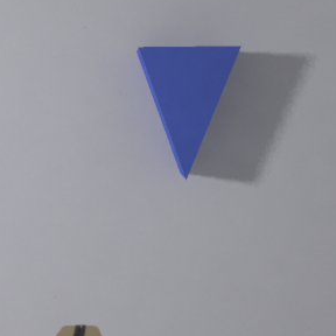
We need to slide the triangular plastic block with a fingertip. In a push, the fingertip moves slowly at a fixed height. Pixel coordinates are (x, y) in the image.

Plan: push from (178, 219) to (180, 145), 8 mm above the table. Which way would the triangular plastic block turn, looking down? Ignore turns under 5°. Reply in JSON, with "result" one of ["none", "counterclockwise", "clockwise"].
{"result": "none"}
